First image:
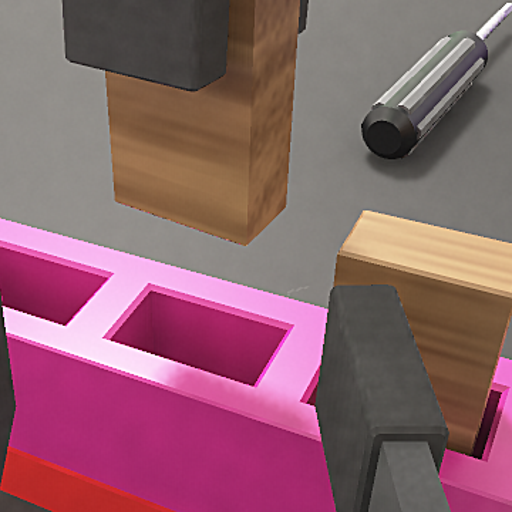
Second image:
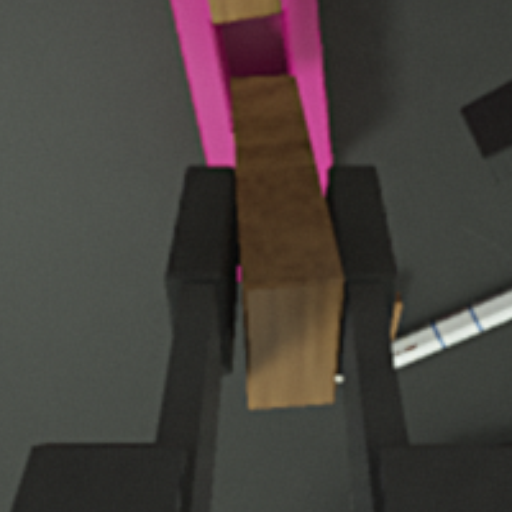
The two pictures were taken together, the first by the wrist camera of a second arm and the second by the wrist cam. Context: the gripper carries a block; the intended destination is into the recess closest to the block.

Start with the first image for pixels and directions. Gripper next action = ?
Turn the block 7° counterclockwise, as seen from its rear end. Then slide it straight in.
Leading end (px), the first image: (199, 206)
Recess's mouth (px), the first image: (198, 331)
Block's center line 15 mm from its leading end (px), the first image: (199, 113)
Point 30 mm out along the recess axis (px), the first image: (197, 171)
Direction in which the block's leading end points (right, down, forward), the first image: [0.03, 0.77, 0.63]
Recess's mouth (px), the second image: (257, 73)
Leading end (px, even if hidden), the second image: (264, 130)
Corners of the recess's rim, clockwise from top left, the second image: (213, 22), (285, 11), (298, 119), (233, 129)
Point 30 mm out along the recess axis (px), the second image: (267, 148)
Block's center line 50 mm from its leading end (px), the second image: (290, 333)
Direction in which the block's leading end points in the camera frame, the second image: [-0.08, -0.58, 0.81]
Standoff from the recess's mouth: 24 mm
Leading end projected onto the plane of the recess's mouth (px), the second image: (256, 73)
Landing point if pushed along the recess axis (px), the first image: (200, 330)
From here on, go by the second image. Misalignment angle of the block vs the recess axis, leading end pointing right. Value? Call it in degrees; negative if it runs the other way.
0
